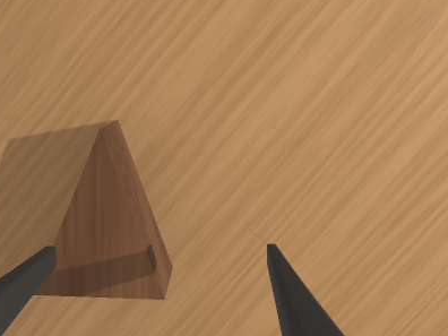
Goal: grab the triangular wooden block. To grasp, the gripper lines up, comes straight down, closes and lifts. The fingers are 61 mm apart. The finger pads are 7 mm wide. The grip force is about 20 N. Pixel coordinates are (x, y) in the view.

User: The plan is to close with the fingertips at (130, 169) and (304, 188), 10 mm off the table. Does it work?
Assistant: No
